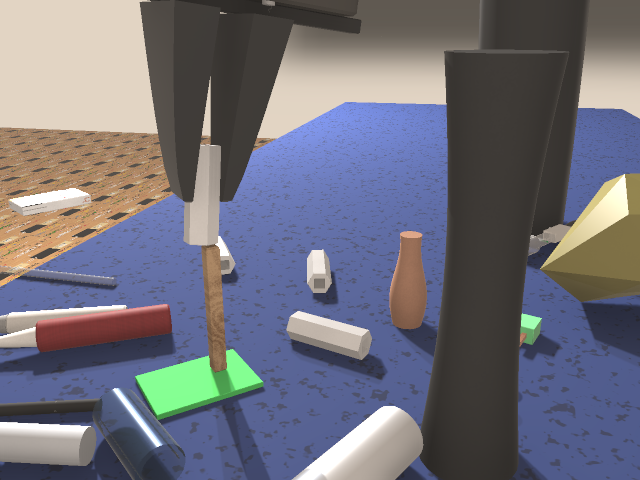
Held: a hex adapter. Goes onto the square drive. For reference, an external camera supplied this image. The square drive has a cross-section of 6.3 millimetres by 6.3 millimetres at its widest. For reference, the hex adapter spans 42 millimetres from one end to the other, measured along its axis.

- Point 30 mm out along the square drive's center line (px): (205, 177)
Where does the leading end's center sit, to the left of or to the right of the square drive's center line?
Left
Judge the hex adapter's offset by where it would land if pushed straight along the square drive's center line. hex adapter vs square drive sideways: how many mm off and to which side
4 mm, left
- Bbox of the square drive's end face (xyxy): [202, 242, 218, 248]
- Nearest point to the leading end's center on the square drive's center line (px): (210, 242)
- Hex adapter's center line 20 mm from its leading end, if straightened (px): (197, 197)
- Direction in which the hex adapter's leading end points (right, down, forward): [-0.06, 0.98, 0.18]
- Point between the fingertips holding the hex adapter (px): (201, 198)
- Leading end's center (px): (201, 242)
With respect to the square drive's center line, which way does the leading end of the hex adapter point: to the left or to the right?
Left
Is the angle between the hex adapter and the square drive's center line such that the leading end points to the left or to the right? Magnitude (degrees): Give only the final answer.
5 degrees left
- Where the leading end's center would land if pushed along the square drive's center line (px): (201, 245)
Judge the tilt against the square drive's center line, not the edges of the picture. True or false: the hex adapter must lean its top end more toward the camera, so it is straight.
True
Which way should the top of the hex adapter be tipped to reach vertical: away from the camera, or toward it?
toward
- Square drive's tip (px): (210, 245)
